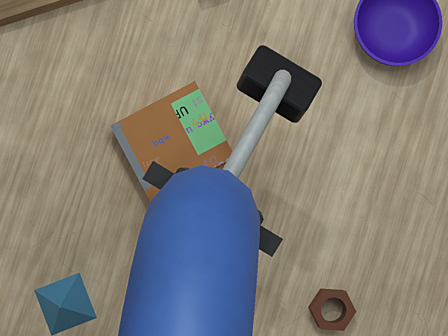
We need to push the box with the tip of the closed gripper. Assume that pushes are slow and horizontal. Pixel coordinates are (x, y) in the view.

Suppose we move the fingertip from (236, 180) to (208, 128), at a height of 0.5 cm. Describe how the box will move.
It slides, and turns counterclockwise by about 35° (seen from above).
